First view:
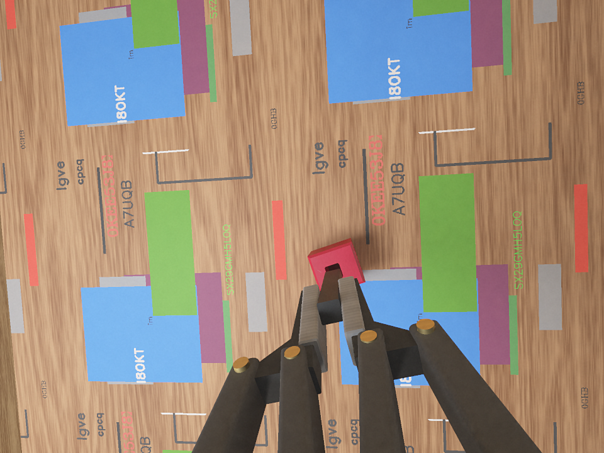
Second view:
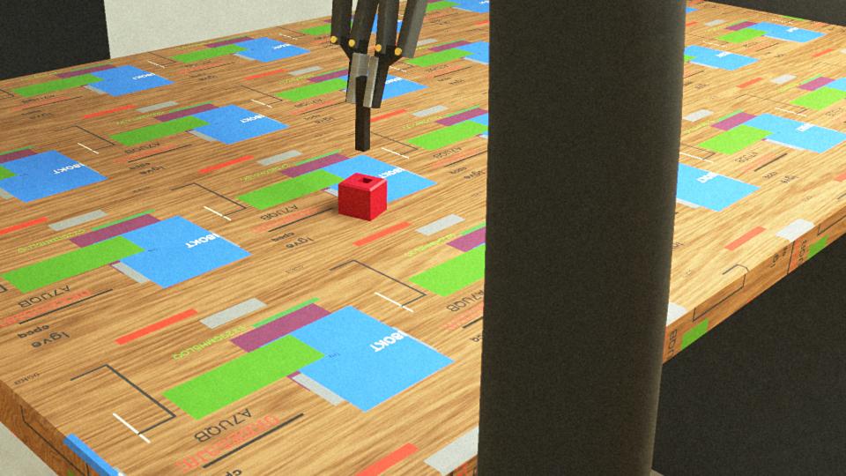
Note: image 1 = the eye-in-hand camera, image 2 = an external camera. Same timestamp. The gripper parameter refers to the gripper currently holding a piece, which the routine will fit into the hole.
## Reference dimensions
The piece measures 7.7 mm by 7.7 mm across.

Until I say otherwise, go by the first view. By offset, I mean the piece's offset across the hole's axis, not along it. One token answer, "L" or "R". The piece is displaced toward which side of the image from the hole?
R
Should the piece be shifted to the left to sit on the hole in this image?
Yes
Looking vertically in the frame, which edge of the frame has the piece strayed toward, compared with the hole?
The top edge
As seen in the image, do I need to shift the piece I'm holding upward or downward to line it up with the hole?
downward
